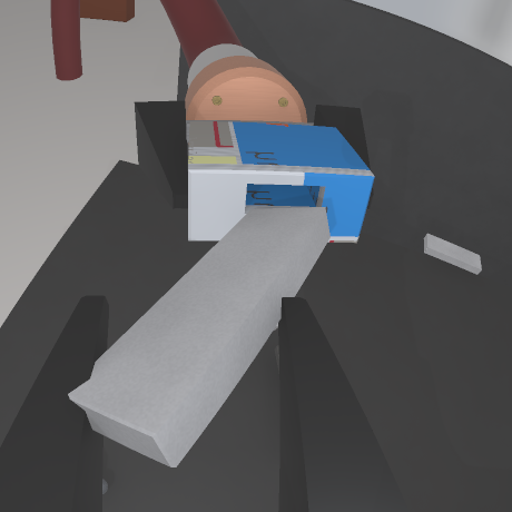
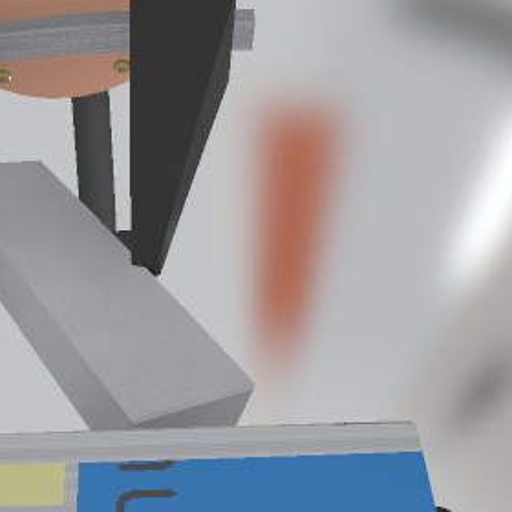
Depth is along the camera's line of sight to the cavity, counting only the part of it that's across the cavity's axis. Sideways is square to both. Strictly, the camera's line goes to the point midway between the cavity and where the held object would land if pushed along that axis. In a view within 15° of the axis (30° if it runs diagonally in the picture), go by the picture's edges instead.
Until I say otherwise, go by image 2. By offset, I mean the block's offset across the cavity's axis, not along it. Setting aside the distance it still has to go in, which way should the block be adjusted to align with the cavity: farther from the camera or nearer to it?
Farther
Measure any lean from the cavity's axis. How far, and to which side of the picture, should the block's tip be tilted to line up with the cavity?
32° to the left
